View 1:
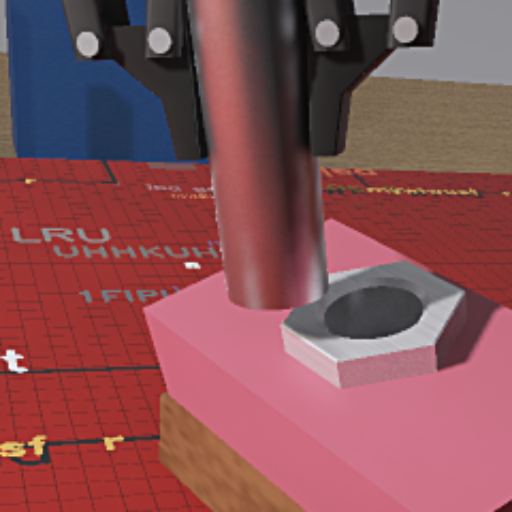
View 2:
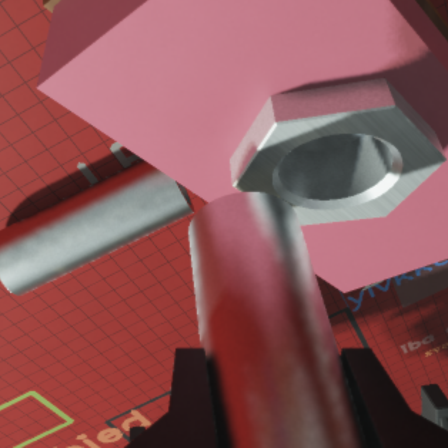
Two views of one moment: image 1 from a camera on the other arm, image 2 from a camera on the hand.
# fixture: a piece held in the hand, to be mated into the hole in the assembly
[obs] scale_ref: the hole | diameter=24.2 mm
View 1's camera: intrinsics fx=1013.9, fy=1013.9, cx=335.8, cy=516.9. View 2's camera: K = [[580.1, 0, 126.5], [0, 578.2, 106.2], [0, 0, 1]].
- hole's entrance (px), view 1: [372, 307]
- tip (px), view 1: [278, 289]
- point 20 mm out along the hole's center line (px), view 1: [363, 230]
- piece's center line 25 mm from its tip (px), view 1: [266, 180]
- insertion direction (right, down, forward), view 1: [0.13, 0.72, 0.68]
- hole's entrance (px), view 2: [336, 174]
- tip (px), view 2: [243, 229]
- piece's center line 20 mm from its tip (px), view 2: [259, 311]
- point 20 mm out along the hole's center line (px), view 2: [357, 256]
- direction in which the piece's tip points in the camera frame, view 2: [0.00, -0.61, 0.79]
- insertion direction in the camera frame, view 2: [0.04, -0.72, 0.69]
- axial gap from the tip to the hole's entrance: 10.2 mm
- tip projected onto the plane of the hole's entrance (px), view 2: [238, 191]
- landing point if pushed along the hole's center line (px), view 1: [285, 326]

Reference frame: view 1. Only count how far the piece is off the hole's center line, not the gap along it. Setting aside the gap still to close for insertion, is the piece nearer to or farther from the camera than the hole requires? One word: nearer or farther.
nearer

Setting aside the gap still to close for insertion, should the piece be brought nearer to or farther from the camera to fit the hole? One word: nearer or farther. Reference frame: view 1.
farther

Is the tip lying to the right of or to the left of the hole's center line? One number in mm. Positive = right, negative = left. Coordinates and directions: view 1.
-21.3

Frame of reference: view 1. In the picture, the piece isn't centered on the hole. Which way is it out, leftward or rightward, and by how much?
Leftward, 21.3 mm

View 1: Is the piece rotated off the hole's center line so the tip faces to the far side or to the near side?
near side

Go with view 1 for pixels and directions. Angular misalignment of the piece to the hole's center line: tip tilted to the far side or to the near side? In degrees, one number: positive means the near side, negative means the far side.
8
